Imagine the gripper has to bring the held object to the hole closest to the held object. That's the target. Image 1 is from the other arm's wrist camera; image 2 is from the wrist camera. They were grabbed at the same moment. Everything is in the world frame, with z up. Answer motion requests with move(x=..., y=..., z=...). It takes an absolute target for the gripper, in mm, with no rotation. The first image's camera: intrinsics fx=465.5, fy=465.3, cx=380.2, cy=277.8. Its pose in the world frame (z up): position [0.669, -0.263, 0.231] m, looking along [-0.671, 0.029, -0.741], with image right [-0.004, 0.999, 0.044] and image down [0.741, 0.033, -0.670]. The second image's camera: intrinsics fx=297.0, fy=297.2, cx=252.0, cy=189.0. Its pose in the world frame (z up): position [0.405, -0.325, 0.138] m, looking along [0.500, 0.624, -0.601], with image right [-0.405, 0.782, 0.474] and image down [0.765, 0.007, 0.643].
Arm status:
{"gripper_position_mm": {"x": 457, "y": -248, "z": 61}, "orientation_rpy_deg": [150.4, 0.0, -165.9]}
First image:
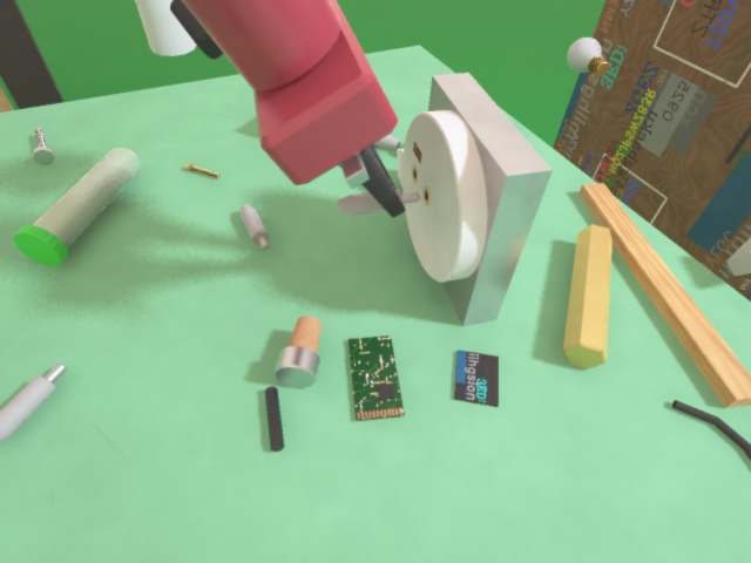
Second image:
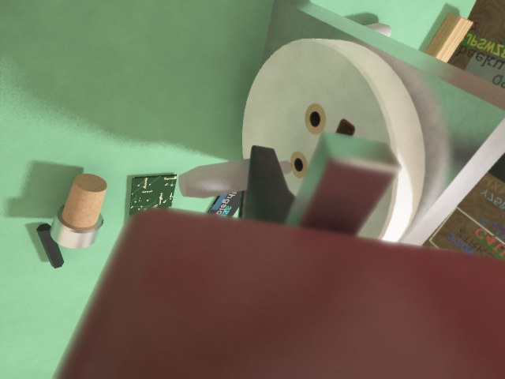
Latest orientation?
[150.4, 0.0, -165.9]
